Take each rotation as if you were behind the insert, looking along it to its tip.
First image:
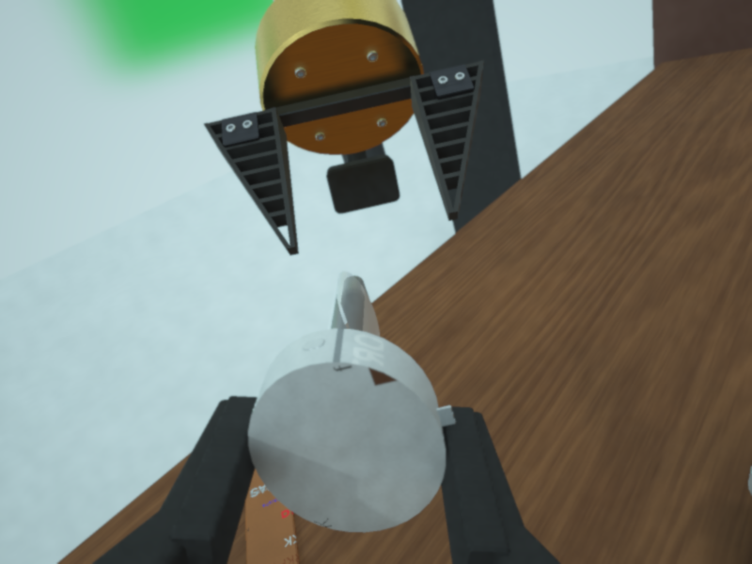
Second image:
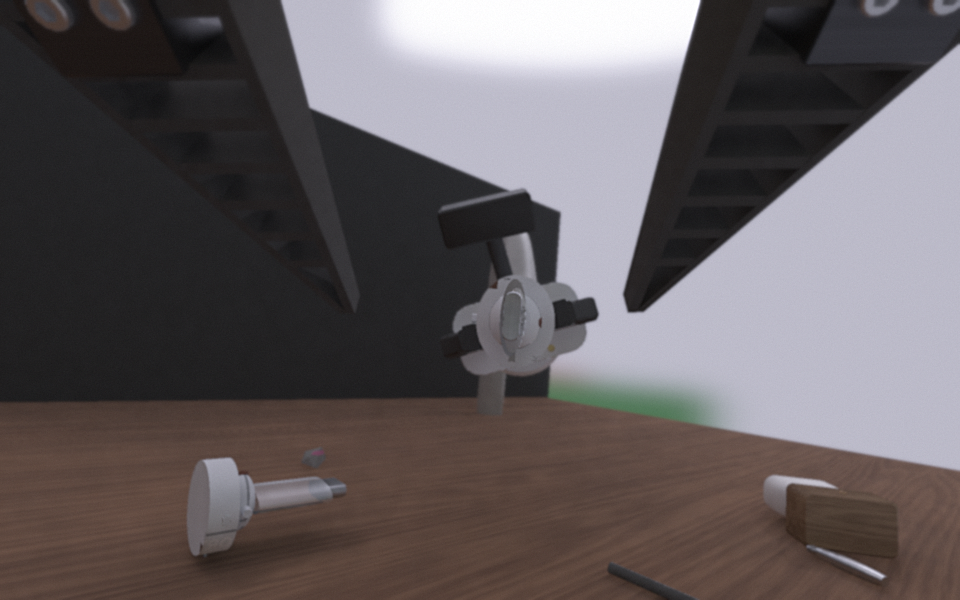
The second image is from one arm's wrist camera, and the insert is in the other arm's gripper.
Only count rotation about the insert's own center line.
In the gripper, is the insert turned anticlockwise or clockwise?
anticlockwise
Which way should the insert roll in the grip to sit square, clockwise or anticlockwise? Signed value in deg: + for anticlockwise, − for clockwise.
-20
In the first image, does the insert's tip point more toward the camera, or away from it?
away
